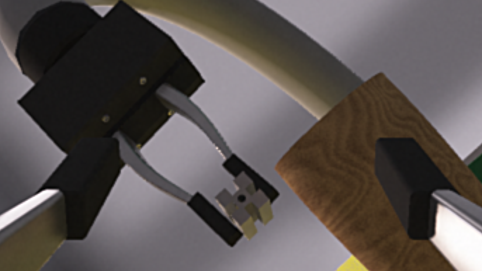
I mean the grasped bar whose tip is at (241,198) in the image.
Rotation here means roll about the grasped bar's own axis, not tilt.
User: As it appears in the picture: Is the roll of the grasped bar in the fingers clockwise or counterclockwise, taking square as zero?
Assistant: clockwise
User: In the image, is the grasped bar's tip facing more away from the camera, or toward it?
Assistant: toward
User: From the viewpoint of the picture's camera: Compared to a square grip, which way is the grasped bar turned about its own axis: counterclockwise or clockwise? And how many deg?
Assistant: clockwise, 5°
